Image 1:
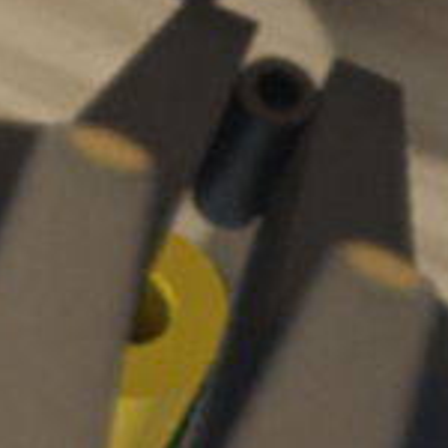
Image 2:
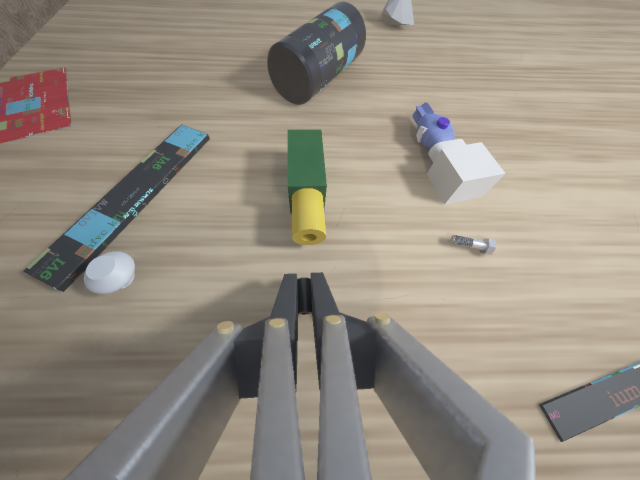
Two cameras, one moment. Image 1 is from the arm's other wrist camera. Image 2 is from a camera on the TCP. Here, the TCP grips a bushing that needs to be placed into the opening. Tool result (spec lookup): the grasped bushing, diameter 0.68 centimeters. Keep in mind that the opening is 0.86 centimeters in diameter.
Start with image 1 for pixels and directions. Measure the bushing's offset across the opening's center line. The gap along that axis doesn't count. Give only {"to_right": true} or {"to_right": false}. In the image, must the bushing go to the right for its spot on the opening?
{"to_right": false}
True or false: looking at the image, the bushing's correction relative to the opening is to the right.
False
